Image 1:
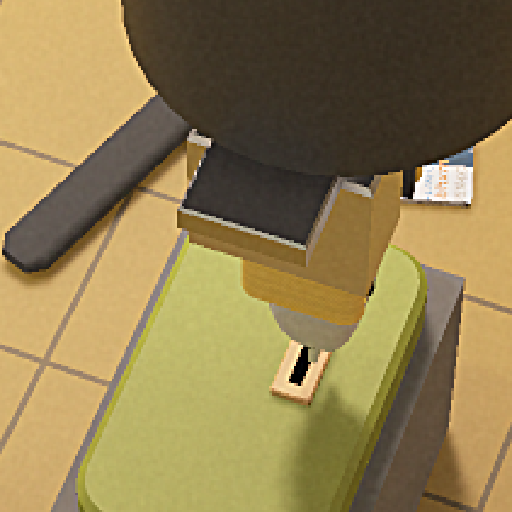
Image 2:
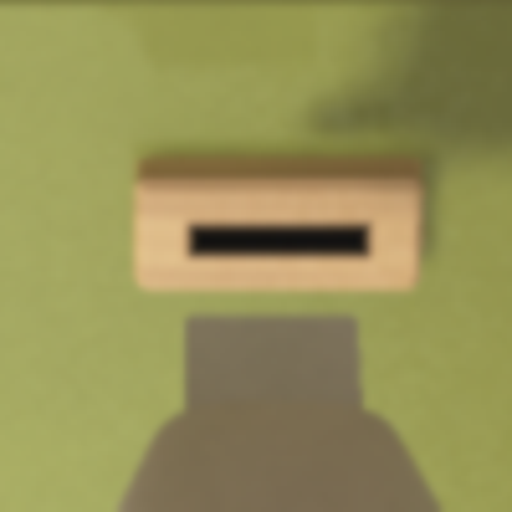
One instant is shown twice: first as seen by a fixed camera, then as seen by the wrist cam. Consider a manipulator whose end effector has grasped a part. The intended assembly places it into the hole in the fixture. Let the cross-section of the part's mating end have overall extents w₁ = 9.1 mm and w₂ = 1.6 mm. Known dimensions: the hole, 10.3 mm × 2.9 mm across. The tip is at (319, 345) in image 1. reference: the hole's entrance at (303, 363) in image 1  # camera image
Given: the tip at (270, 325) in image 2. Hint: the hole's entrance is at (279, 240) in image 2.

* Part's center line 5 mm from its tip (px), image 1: (320, 331)
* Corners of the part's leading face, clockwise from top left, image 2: (188, 316), (353, 315), (352, 335), (188, 336)
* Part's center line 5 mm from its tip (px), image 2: (273, 414)
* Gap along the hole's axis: 7.7 mm
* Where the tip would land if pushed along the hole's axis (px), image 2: (267, 200)
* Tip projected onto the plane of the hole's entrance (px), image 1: (318, 365)
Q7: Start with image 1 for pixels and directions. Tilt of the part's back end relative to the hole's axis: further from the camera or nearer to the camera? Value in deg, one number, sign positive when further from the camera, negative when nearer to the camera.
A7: 0
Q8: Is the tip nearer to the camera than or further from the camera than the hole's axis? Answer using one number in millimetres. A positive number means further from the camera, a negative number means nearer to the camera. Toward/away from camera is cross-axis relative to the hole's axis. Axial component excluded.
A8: -0.3
